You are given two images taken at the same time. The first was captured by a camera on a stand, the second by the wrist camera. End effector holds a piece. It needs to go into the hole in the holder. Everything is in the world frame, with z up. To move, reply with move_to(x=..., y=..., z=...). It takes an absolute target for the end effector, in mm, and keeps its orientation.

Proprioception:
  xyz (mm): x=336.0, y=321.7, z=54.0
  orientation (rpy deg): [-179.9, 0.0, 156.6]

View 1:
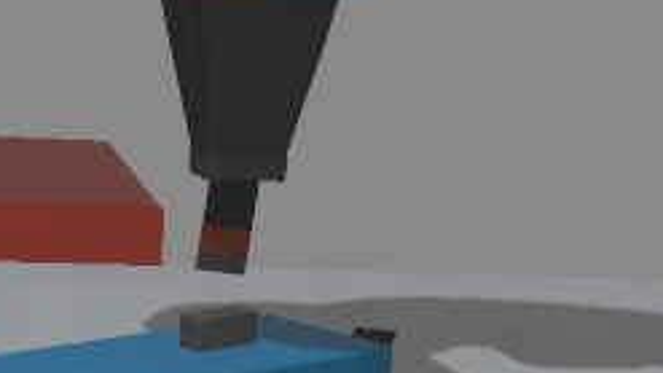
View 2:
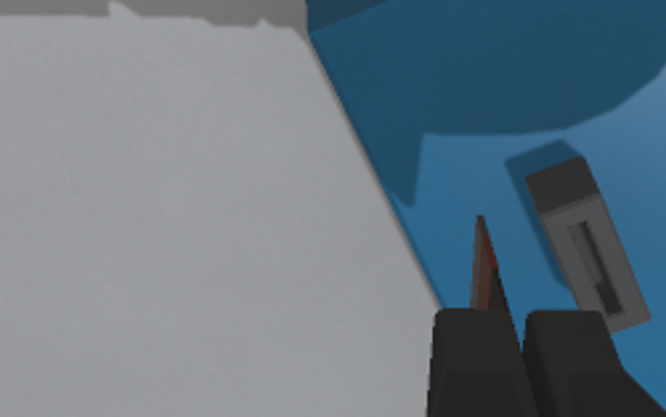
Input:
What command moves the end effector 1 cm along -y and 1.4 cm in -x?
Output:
move_to(x=322.0, y=311.7, z=54.0)
